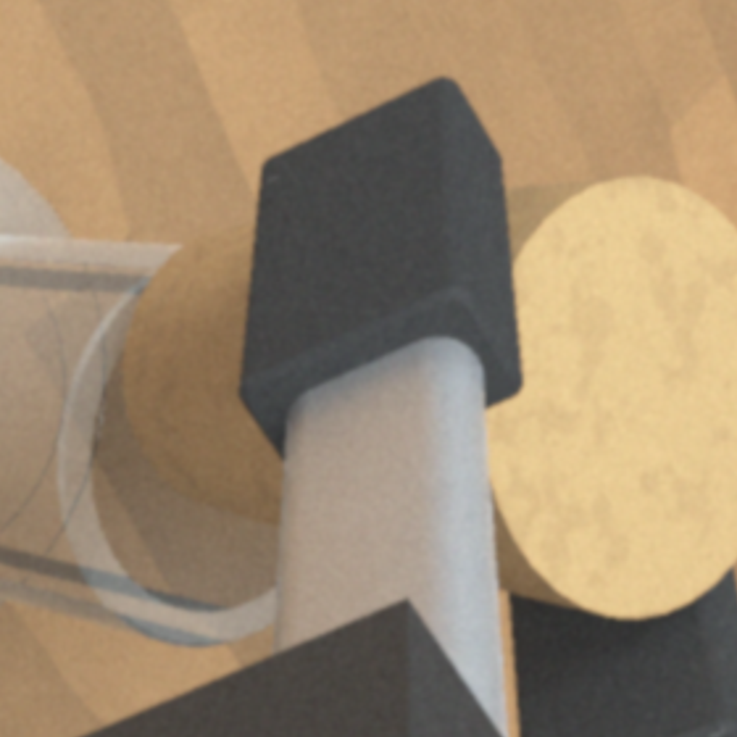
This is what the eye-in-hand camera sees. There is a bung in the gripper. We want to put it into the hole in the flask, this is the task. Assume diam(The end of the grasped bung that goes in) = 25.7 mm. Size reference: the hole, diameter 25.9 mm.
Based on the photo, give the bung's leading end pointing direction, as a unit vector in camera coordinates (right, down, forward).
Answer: [-0.63, 0.10, 0.77]

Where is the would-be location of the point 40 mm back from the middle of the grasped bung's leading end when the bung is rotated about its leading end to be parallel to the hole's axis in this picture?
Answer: (629, 410)

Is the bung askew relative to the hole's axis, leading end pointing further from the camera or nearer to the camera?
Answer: Further

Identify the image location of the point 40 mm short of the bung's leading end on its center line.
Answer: (599, 391)

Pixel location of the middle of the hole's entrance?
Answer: (224, 445)

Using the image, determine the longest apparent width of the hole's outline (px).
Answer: 332 px

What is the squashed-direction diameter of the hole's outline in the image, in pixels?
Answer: 251 px

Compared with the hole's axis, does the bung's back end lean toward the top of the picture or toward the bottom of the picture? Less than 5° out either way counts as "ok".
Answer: ok

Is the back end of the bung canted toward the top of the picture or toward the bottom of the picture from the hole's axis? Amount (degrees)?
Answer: Up, 1°

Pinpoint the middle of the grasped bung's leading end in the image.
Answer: (242, 365)

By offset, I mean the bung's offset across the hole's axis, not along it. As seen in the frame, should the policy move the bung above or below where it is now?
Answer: Below

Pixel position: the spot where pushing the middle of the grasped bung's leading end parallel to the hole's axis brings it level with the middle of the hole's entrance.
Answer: (211, 362)

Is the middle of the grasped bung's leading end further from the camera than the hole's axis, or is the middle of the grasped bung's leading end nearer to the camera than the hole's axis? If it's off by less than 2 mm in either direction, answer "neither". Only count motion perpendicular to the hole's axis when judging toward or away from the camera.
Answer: Nearer

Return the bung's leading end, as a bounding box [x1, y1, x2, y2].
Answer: [123, 225, 353, 508]
